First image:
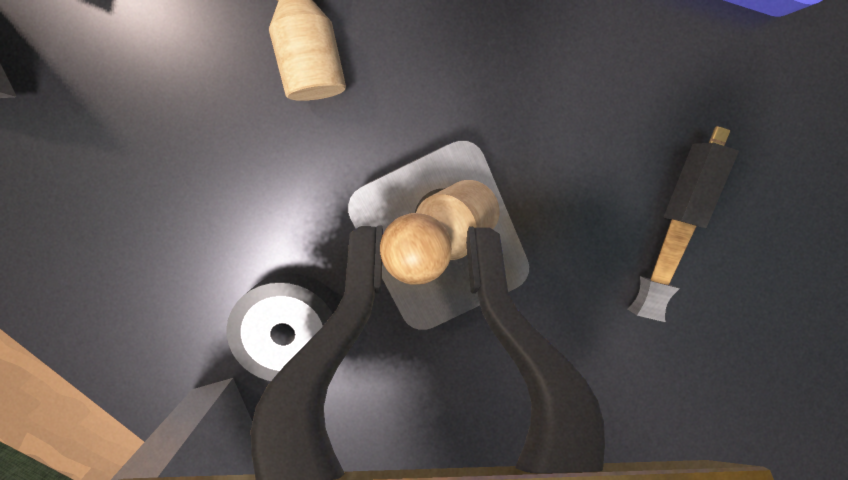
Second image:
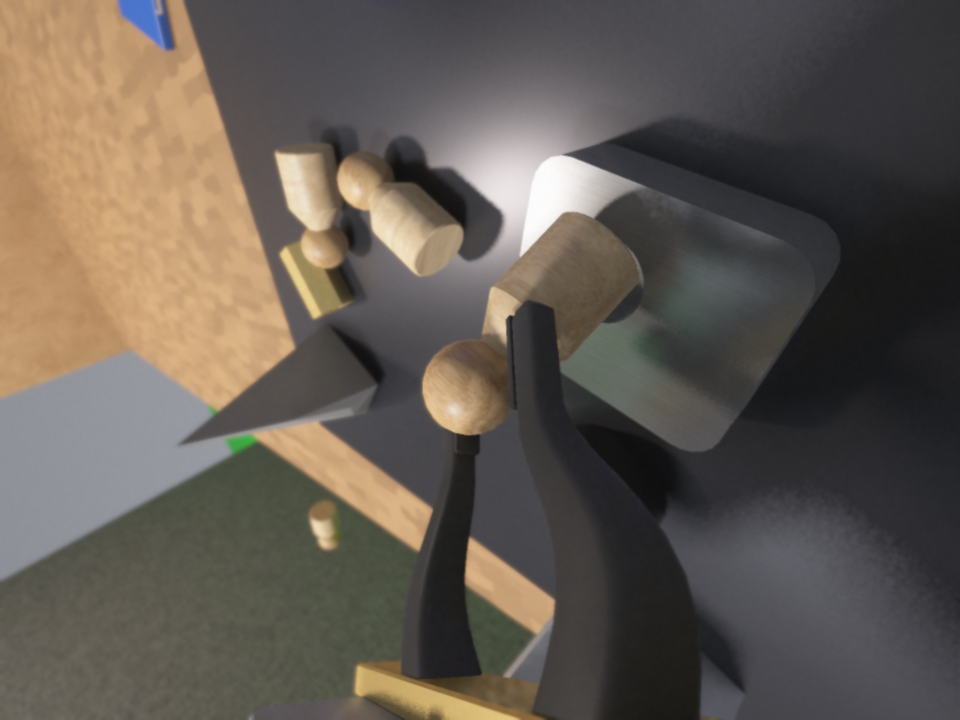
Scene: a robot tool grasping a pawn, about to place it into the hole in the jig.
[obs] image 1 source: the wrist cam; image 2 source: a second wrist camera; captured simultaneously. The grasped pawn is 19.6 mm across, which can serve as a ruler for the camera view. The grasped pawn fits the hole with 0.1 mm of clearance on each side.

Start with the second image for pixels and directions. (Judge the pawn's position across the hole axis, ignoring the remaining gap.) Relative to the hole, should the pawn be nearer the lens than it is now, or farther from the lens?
Farther

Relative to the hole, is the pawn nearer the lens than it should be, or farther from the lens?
Nearer

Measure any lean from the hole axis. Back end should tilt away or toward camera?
toward

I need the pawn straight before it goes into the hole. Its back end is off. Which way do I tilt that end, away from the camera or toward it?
Toward the camera.

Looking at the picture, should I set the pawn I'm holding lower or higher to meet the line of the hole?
lower

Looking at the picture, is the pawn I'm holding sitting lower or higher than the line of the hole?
higher

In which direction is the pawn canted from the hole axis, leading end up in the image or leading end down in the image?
up

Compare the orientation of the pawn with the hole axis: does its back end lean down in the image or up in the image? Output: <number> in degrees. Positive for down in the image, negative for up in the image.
17
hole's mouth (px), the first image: (443, 217)
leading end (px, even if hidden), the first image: (471, 209)
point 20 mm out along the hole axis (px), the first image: (452, 227)
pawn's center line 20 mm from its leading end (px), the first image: (444, 228)
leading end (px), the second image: (598, 249)
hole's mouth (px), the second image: (599, 279)
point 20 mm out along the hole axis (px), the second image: (541, 314)
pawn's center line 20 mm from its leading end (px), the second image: (527, 325)
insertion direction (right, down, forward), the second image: [0.68, -0.42, 0.60]
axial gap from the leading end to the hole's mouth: 5.4 mm
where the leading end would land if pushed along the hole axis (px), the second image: (613, 241)
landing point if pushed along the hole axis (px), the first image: (467, 206)

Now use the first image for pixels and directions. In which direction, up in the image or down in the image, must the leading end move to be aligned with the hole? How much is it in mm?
down, 3.5 mm

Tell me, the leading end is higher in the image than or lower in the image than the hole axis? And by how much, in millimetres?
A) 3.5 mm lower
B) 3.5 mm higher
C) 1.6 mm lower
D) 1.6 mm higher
B
